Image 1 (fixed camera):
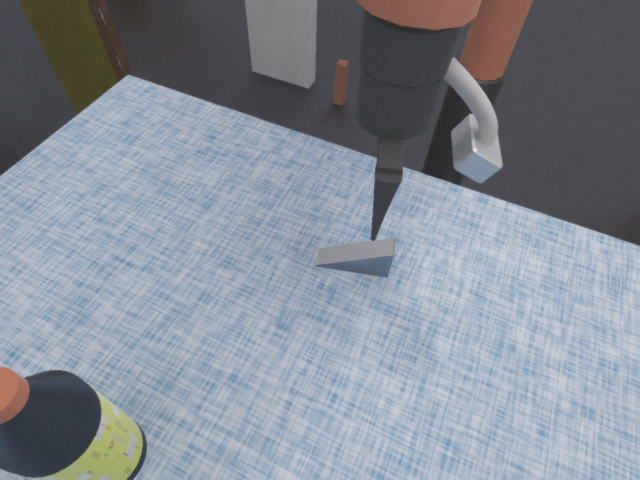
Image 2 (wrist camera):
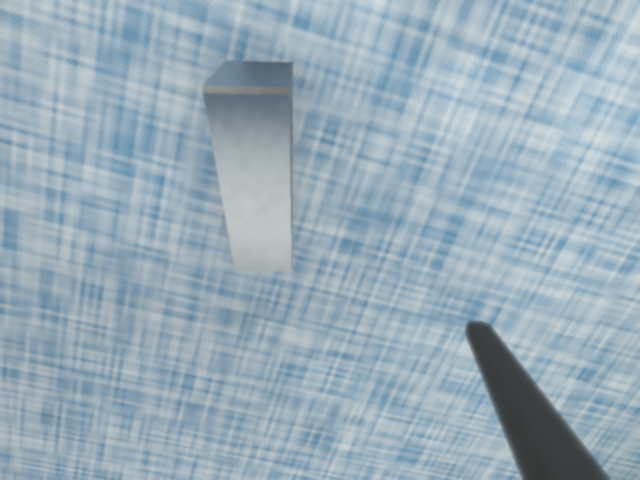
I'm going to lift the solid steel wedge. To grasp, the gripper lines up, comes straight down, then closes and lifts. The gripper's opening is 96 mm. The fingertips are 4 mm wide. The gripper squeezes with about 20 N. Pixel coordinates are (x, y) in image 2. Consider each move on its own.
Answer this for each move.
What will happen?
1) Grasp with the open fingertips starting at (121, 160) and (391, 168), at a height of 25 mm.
It's held firmly, and lifts cleanly.
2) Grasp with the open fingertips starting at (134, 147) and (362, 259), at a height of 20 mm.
It slips out of the fingers as they lift.
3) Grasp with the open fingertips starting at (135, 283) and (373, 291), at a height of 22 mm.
The fingers miss it, and close on air.
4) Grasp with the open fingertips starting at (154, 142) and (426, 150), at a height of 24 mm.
It's held firmly, and lifts cleanly.
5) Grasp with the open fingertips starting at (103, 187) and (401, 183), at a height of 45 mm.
The fingers miss it, and close on air.
